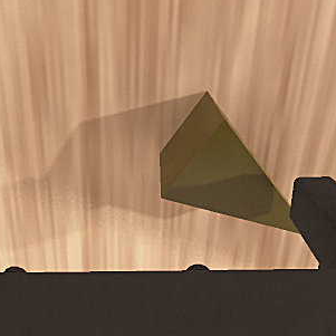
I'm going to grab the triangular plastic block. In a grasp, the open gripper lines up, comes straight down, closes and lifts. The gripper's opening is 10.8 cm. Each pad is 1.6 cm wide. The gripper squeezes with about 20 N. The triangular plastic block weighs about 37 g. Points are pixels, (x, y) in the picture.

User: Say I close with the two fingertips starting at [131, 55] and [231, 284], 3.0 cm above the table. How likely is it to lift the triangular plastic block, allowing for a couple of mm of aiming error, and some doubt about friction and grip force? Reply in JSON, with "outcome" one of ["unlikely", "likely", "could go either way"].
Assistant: {"outcome": "could go either way"}
